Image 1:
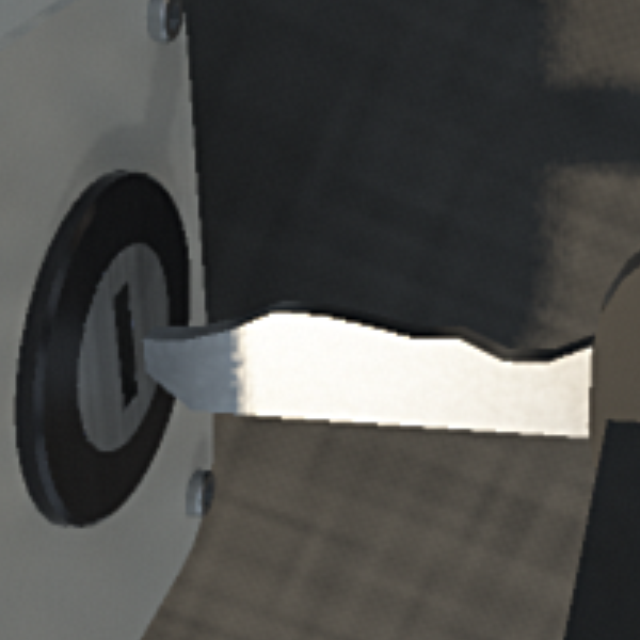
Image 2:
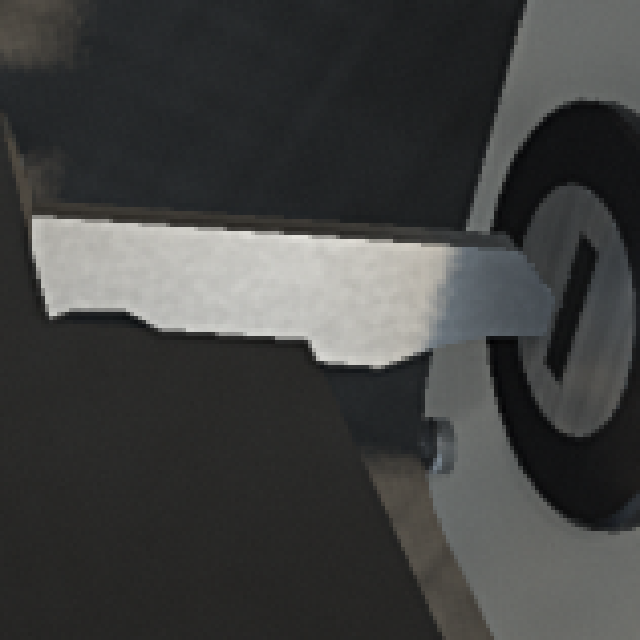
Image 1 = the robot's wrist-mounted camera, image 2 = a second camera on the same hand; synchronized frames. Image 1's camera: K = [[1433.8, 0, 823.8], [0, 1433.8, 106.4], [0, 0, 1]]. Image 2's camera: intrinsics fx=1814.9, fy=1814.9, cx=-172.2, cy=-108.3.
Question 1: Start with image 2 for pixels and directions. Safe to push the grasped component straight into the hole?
Yes. It's lined up and straight, so slide it straight in.
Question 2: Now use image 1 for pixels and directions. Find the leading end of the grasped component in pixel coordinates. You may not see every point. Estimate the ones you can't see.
(149, 349)
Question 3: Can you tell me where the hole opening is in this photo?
(125, 346)
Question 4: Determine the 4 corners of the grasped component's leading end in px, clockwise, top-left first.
(153, 326), (156, 357), (145, 371), (143, 339)
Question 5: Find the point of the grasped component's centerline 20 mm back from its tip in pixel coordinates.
(432, 368)
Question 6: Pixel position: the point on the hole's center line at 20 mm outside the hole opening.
(408, 366)
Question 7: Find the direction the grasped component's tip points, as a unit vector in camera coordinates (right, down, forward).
[-0.99, -0.08, -0.06]
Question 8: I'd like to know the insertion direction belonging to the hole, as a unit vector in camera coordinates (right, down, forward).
[-0.99, -0.08, -0.06]
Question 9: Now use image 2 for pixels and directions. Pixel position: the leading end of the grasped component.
(544, 308)
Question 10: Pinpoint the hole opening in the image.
(571, 308)
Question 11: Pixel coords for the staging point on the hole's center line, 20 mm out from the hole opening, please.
(243, 286)
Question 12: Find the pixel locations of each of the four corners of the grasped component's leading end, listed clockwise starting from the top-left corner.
(543, 280), (555, 298), (544, 335), (532, 317)
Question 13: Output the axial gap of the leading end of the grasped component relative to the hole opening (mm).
1.7
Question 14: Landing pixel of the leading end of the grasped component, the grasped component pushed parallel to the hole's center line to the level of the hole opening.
(572, 310)
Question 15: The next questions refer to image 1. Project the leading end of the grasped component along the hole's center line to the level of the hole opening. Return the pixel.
(124, 347)
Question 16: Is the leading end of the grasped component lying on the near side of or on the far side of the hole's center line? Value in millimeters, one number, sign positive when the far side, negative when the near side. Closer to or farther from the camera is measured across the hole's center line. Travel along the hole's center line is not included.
-0.1
